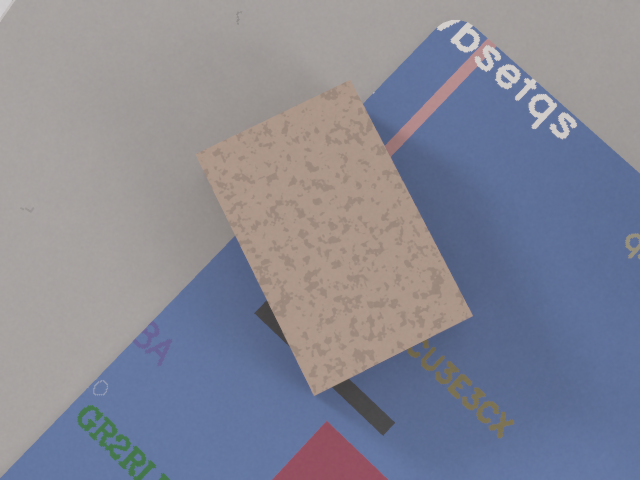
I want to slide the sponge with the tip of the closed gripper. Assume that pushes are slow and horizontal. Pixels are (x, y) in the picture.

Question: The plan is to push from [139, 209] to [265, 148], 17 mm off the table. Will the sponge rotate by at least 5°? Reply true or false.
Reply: true
